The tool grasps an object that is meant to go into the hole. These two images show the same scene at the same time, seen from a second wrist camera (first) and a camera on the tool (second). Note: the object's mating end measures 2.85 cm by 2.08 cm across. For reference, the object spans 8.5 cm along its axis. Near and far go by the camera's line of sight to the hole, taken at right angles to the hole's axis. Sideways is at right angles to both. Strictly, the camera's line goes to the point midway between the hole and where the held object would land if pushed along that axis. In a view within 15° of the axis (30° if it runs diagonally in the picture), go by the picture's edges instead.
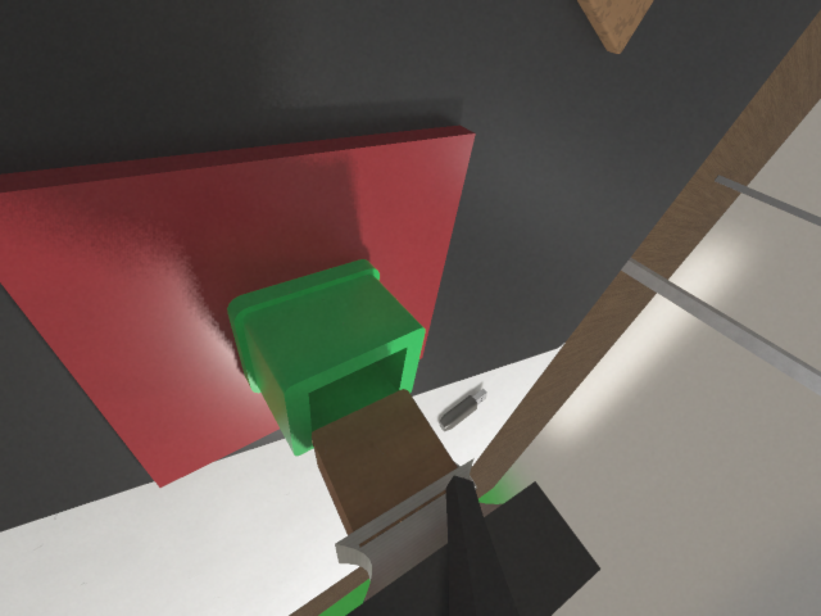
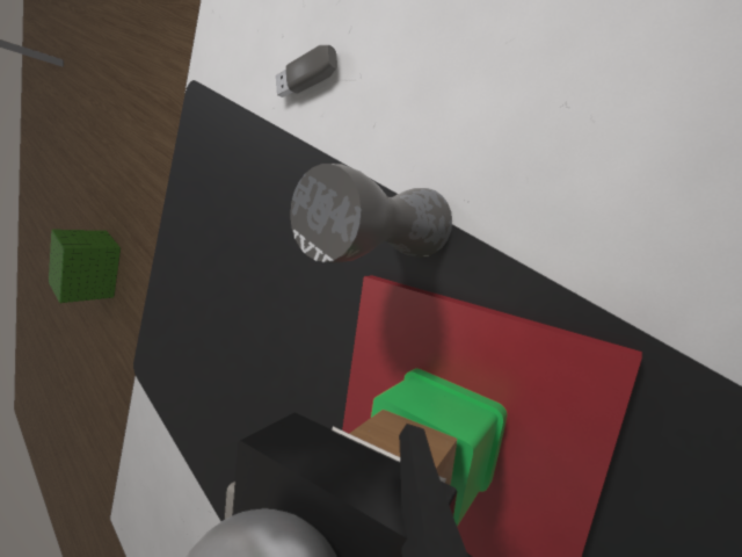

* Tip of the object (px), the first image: (360, 425)
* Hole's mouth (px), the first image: (360, 392)
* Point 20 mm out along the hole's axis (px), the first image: (400, 448)
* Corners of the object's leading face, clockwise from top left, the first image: (312, 431), (403, 388), (397, 419), (317, 460)
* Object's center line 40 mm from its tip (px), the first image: (435, 566)
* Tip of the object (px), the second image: (415, 449)
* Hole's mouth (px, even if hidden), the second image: (412, 458)
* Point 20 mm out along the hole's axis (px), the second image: (382, 488)
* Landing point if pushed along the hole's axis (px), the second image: (422, 443)
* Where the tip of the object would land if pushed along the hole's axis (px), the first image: (351, 412)
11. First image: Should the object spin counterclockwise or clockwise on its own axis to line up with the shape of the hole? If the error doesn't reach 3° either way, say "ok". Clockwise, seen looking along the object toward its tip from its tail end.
Clockwise
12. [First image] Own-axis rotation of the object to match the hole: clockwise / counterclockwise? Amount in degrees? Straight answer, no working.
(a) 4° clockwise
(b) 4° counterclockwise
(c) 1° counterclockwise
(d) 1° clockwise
a
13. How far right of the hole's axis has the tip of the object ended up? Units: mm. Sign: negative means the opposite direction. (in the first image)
-5.2
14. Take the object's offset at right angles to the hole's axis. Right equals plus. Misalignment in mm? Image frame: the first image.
-5.2 mm
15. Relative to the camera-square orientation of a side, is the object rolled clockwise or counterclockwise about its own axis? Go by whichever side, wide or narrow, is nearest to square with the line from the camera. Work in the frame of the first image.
Clockwise
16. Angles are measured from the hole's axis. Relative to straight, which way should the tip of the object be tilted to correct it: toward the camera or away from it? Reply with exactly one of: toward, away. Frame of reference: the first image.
away
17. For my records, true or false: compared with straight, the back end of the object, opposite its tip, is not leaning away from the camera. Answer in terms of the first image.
False
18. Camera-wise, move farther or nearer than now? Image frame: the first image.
Nearer
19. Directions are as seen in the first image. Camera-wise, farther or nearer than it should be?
Farther
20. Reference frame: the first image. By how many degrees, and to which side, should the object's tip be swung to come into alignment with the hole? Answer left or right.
6 degrees, left
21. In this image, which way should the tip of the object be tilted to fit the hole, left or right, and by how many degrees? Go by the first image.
Left, 6 degrees
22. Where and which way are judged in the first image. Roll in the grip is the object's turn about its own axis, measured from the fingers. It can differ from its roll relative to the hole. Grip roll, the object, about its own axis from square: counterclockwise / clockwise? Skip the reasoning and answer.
Counterclockwise
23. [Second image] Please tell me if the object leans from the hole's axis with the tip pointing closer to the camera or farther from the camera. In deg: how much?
Farther, 5°
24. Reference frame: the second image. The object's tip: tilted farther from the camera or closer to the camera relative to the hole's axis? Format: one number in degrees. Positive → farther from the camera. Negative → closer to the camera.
5
